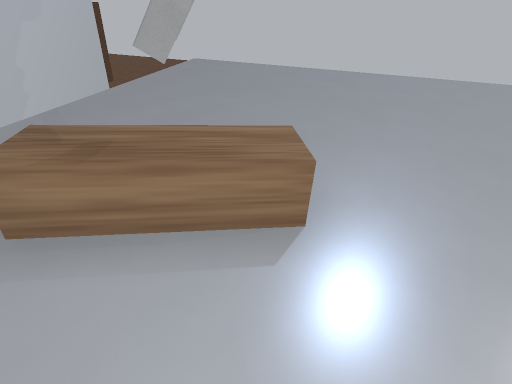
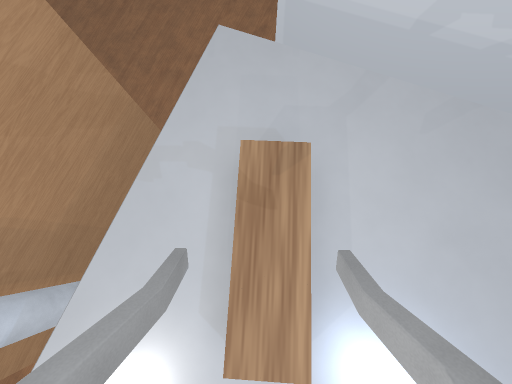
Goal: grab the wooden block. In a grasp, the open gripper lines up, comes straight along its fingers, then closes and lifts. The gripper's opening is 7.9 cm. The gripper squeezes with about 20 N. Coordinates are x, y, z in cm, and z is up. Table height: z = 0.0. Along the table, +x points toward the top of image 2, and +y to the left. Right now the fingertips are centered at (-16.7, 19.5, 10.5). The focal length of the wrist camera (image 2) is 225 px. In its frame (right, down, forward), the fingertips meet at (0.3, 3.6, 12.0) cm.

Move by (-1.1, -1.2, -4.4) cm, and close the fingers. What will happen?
The fingers miss it, and close on air.

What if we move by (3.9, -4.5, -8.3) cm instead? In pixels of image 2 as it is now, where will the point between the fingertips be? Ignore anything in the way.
(310, 209)

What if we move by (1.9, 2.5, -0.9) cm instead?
(219, 224)
